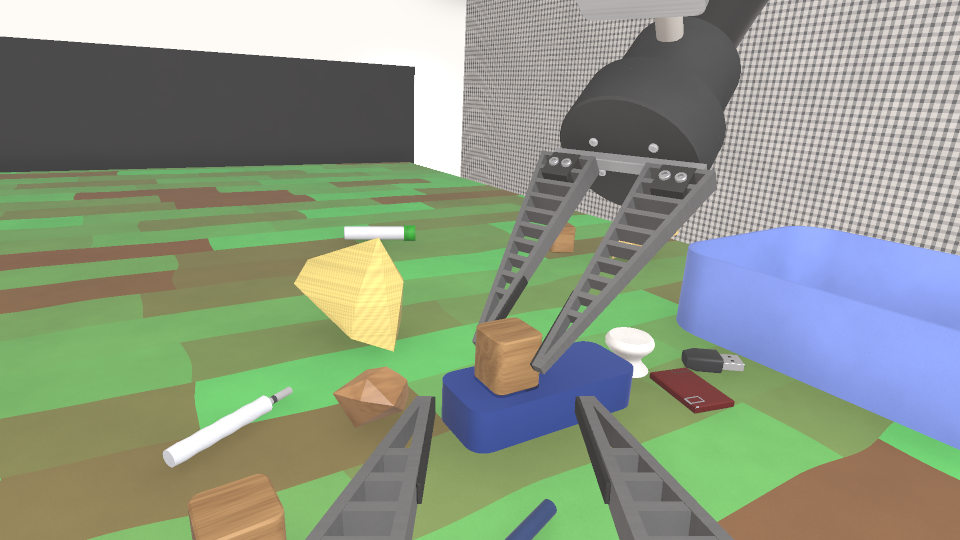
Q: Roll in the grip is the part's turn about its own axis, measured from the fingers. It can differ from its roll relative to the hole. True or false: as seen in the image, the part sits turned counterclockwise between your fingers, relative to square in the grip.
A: False
